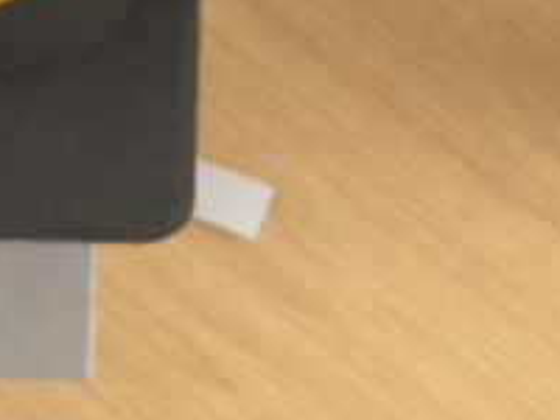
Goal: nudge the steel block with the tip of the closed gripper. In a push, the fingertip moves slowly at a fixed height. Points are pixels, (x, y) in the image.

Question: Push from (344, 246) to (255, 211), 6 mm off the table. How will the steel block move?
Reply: It slides along with almost no turn.
